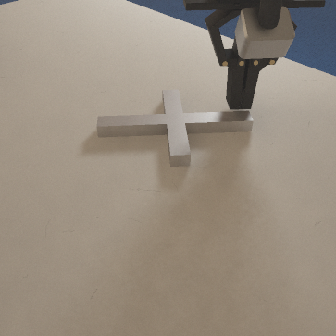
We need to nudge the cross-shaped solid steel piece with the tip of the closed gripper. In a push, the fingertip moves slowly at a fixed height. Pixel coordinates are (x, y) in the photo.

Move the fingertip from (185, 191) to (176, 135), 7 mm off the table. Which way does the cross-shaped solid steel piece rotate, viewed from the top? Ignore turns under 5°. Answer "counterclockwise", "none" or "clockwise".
none
